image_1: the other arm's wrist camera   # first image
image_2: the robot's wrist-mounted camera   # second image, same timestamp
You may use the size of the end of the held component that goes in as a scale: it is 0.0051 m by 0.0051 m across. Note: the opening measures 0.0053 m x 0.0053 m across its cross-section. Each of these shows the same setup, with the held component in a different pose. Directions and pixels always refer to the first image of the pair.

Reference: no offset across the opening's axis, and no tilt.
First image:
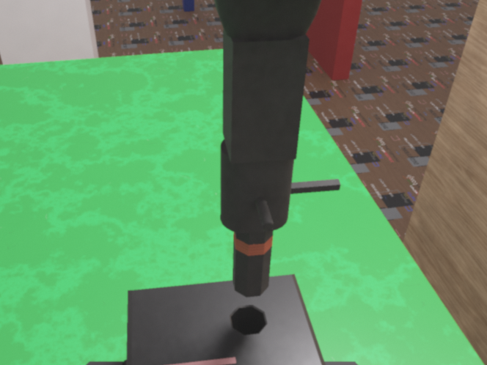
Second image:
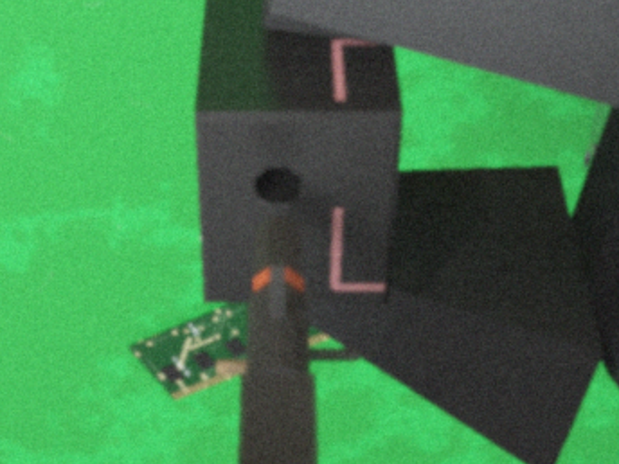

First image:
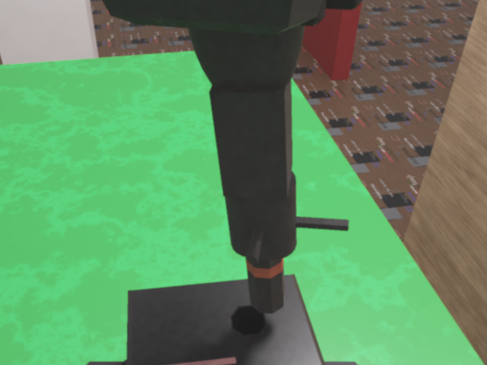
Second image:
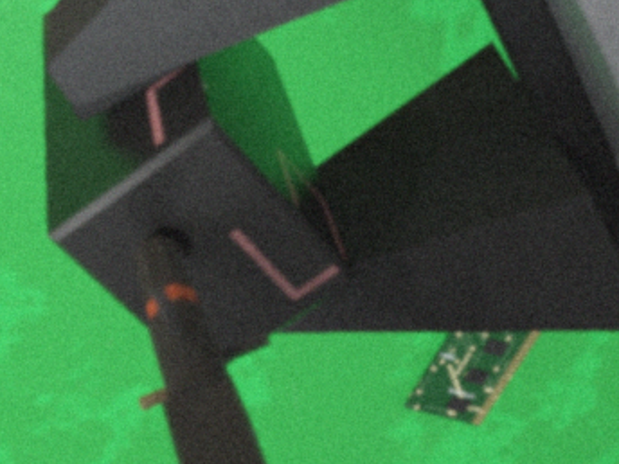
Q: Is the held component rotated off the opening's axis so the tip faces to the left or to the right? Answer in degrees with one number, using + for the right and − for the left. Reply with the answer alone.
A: 6
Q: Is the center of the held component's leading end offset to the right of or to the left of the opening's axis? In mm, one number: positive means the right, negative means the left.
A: 2.8
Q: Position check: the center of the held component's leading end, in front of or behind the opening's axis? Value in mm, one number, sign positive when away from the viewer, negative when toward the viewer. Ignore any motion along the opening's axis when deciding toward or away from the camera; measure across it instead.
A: 0.6
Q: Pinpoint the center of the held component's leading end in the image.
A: (267, 300)
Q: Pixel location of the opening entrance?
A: (248, 319)
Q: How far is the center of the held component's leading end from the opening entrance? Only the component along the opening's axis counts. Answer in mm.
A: 4.3 mm

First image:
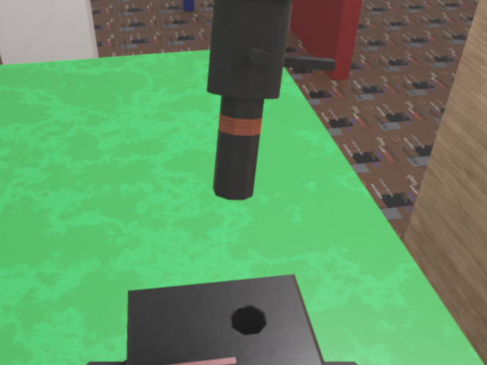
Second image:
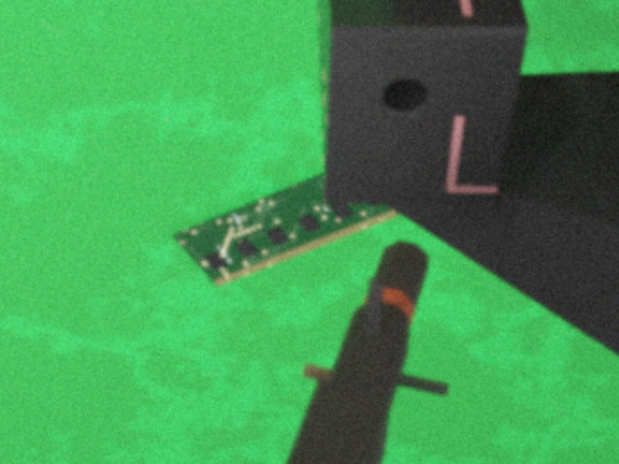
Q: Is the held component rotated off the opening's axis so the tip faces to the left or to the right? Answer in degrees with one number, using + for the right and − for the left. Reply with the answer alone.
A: -4
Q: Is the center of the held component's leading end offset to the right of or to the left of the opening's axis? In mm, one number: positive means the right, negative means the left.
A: -3.0
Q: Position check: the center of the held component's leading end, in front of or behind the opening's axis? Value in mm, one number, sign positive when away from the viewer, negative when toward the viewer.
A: 0.9
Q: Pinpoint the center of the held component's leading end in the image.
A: (232, 193)
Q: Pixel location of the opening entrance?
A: (248, 319)
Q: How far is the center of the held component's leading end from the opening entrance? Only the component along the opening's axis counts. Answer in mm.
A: 24.5 mm

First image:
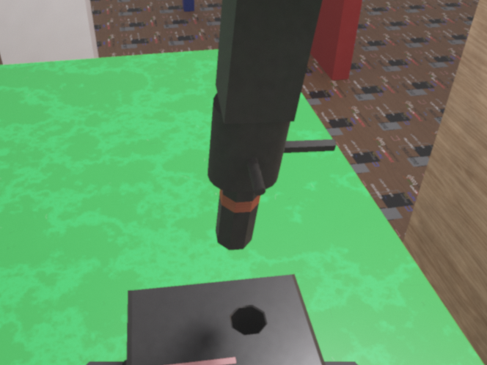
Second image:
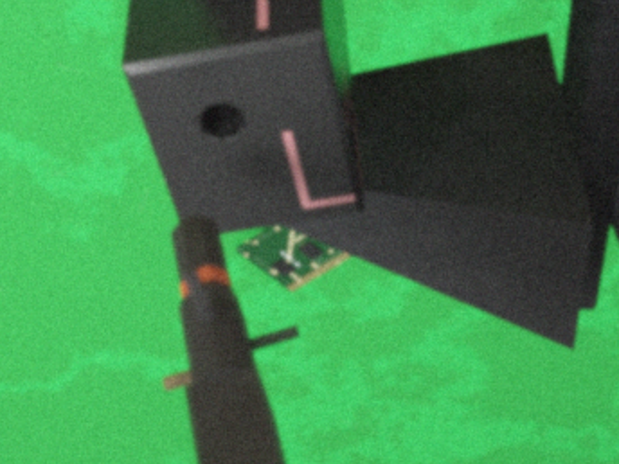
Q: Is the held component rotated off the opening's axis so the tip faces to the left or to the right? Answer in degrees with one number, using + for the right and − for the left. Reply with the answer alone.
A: -5
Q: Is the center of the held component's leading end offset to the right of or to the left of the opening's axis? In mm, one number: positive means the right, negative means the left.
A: -2.8
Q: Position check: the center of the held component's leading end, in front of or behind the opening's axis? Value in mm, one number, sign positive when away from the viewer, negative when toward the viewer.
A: 2.9
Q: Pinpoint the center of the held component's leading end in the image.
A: (233, 236)
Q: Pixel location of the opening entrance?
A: (248, 319)
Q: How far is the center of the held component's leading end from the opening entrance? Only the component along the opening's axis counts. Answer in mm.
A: 15.1 mm

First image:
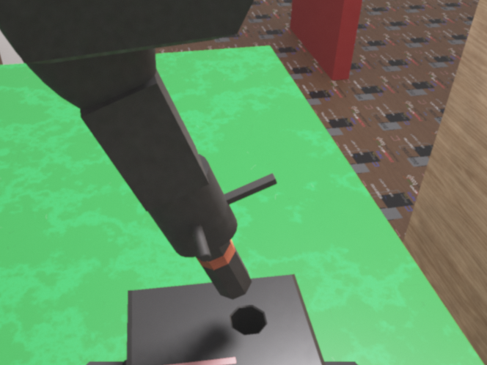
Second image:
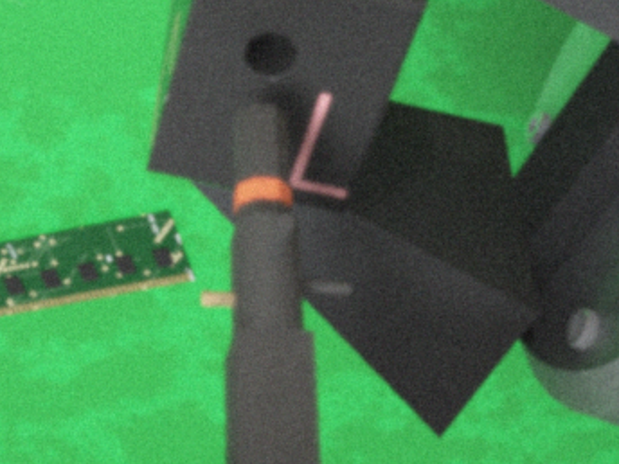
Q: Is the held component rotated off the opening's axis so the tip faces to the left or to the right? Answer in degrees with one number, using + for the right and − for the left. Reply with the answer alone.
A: 18
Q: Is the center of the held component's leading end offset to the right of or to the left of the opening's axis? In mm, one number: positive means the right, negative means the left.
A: -2.3
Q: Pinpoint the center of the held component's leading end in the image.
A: (234, 283)
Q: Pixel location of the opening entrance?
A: (248, 319)
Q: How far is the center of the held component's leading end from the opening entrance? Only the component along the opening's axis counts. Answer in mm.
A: 8.2 mm

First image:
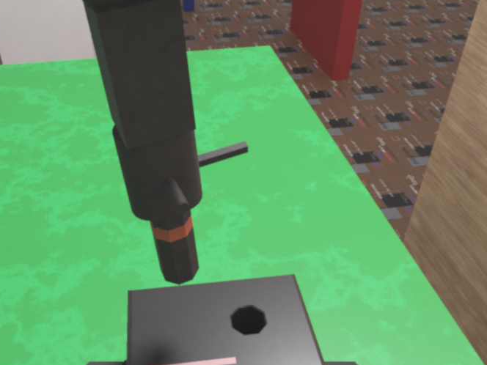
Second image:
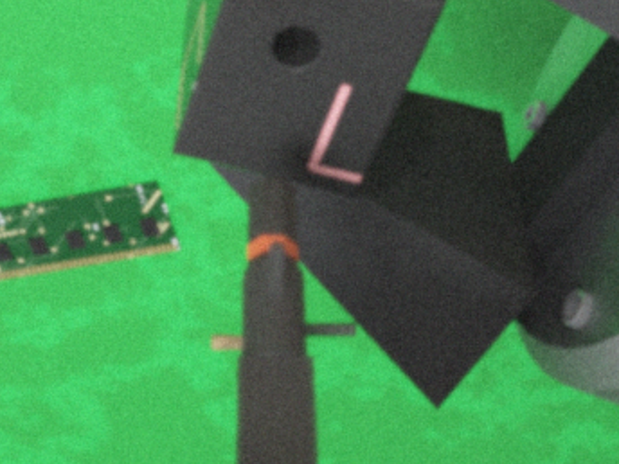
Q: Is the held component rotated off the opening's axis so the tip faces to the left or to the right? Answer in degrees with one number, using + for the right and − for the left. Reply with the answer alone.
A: 4
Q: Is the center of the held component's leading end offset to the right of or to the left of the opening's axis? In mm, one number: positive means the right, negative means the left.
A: -10.2
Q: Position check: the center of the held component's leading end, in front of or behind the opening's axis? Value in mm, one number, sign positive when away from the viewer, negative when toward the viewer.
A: -1.6
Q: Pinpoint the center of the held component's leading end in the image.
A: (180, 270)
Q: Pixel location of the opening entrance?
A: (248, 319)
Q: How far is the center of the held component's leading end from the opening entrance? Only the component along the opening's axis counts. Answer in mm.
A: 13.0 mm
